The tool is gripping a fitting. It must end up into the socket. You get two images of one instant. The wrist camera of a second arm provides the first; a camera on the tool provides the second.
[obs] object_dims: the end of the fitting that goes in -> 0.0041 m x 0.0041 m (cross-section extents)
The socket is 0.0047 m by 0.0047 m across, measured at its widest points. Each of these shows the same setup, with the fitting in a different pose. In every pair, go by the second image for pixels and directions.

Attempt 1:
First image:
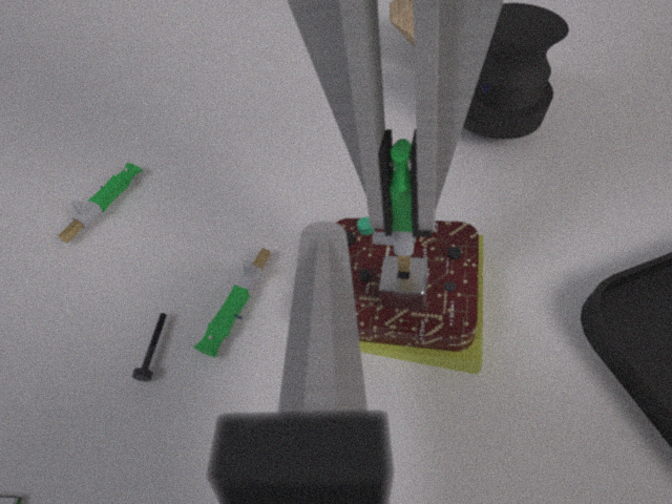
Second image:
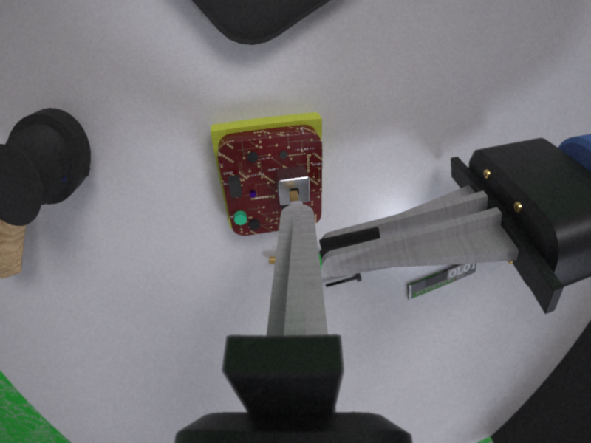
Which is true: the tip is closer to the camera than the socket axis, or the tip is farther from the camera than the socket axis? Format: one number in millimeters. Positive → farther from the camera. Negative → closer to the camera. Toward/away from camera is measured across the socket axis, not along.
-1
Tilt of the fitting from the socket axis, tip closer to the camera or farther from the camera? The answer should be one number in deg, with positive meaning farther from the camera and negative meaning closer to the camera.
2.6
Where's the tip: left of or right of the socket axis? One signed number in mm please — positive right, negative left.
-1
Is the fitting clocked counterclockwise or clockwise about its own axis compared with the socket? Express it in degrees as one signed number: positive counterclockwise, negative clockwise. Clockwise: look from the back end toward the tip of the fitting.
0.0
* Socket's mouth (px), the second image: (294, 191)
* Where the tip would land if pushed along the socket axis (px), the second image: (292, 191)

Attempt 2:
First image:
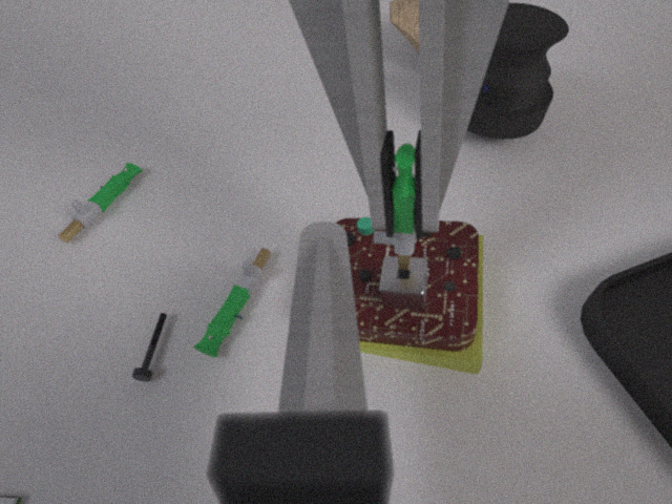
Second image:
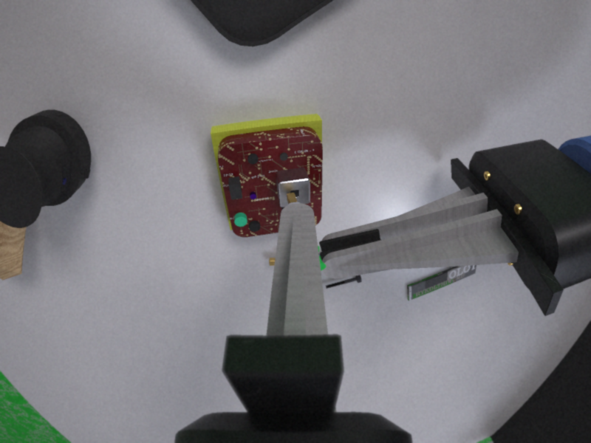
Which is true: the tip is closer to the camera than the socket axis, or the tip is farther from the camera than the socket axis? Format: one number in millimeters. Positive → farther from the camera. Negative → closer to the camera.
-1
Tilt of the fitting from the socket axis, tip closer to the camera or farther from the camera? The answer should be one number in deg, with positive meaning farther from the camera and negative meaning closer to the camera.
3.5
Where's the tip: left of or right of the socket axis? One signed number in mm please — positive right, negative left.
-2
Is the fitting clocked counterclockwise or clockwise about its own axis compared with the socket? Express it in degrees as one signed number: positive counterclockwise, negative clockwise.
-0.8
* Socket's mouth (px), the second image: (294, 193)
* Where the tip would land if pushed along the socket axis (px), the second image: (290, 194)
